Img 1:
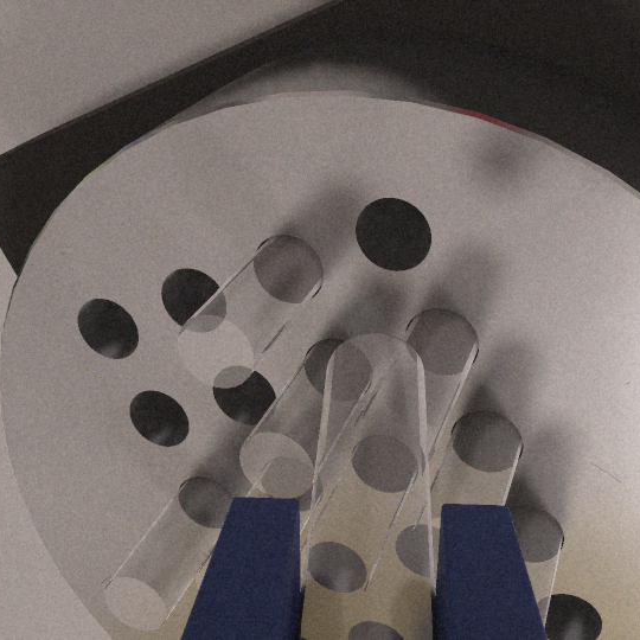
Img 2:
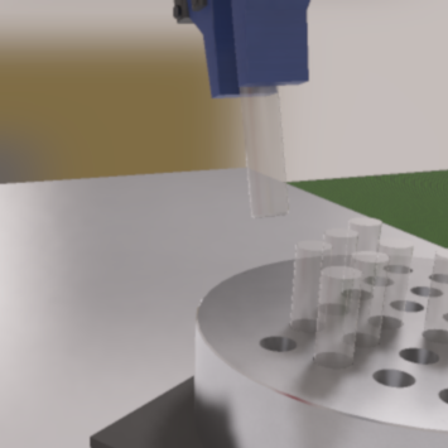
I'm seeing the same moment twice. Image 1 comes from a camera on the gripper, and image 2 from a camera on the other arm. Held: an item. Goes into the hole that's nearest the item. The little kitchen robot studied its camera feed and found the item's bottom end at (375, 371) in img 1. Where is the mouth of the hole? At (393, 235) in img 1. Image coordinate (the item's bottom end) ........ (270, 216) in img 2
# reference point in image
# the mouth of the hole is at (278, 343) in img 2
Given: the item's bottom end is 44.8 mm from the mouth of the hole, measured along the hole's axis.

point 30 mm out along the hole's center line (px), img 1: (338, 310)
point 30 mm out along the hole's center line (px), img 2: (283, 264)
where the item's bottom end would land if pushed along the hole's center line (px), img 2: (263, 333)
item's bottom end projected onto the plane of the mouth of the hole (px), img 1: (449, 243)
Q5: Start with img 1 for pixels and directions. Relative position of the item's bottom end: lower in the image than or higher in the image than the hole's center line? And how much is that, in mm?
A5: 0 mm
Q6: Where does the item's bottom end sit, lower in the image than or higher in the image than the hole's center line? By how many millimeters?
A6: 0 mm
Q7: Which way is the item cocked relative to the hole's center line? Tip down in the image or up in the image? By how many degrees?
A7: 0°
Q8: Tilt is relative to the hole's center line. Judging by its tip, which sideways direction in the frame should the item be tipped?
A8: Right
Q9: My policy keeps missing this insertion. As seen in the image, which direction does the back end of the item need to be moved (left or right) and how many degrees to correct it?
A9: Left, 16 degrees
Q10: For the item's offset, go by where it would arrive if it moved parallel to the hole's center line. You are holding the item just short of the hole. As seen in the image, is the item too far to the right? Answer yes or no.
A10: Yes
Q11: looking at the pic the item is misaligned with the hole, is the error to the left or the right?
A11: to the right
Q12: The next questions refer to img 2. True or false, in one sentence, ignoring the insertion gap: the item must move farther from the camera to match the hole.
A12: False, it must not move farther from the camera.
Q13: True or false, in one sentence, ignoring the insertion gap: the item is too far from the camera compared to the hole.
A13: True, it is too far from the camera.
